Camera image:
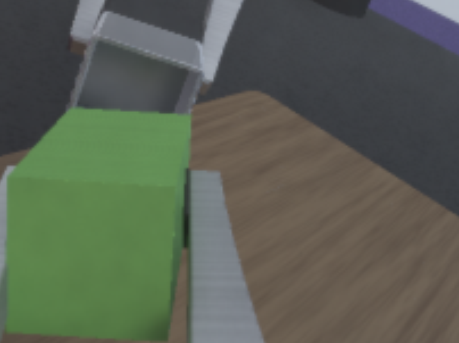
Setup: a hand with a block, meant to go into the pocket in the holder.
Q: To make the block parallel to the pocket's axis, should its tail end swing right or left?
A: Right
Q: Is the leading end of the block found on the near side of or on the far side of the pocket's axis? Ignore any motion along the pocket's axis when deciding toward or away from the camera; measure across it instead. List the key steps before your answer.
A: Tip at (128, 169), pocket at (131, 105)
Gap along the axis ≈ 30.9 mm
Pushed straight in, it lands at (137, 119)
Its miss has a component of 13.2 px to the far side
Scale that way ≈ 3.19 px/mm
Offset = 13.2 / 3.19 = 4.1 mm
=> Far side
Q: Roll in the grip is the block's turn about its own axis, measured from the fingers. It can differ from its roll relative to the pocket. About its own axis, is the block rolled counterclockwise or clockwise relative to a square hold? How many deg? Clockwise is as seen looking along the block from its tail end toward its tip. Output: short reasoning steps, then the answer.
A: Across its tip, its midline runs from (69, 165) to (188, 172)
Square in the fingers, that would run from (69, 165) to (188, 172)
So it's rolled about 0°
=> 0 deg
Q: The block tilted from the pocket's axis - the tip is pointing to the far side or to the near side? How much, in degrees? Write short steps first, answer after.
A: If it were straight, the block would be seen about 28° from end-on
It's seen about 22° from end-on
Its tail end leans 28 - 22 = 6° to the near side, so its tip points to the far side
=> 6 deg to the far side
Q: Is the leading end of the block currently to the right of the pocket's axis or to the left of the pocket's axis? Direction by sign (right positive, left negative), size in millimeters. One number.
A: 2.6
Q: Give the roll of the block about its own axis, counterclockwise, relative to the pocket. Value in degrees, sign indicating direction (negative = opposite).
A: 17
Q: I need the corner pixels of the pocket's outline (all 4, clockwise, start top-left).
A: (95, 39), (199, 73), (164, 166), (63, 136)
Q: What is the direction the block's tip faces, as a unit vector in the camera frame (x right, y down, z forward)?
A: [0.01, -0.14, 0.99]
